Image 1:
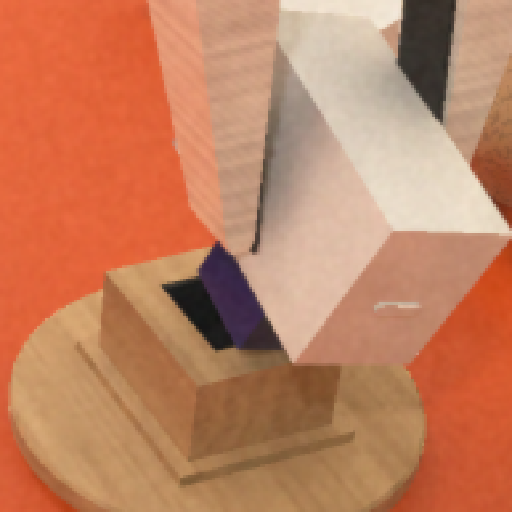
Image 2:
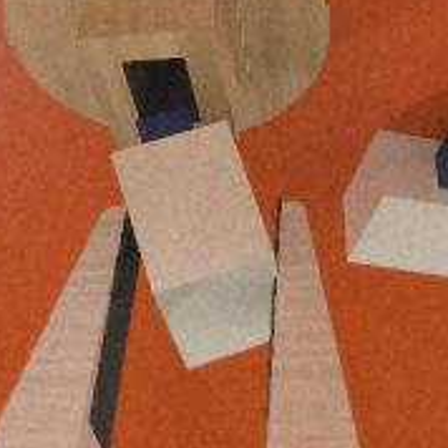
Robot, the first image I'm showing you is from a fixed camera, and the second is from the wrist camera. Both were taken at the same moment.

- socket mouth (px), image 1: (221, 309)
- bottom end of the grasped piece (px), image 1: (243, 311)
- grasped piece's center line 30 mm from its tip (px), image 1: (379, 119)
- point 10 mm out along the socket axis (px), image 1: (230, 238)
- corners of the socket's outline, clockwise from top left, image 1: (164, 286), (226, 271), (280, 332), (216, 348)
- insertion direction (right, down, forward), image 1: [0.04, 0.80, 0.60]
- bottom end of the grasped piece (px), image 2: (166, 132)
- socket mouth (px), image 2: (162, 93)
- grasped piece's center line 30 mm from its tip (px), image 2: (226, 315)
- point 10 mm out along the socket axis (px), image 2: (158, 144)
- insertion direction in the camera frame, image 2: [-0.09, -0.79, 0.61]
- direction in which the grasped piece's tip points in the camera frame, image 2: [-0.36, -0.86, 0.37]
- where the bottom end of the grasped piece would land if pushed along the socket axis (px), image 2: (167, 116)
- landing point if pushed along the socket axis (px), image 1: (240, 334)
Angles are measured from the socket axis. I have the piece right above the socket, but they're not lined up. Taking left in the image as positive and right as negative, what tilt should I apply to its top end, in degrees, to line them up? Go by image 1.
21°
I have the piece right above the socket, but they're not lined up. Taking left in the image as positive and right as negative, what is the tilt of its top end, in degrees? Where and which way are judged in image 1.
-21°
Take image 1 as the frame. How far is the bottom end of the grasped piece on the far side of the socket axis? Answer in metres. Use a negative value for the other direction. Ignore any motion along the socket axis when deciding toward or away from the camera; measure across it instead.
-0.004
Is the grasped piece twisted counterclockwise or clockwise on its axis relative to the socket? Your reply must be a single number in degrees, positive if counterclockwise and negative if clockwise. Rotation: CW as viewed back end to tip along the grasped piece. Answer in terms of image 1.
-2
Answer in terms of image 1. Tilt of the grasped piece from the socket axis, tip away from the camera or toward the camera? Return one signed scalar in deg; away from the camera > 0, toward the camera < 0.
3
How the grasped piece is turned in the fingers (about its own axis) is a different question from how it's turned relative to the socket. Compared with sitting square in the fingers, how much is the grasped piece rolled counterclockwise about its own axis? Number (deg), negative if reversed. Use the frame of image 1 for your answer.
-3
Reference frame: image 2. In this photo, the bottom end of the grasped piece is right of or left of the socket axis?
right
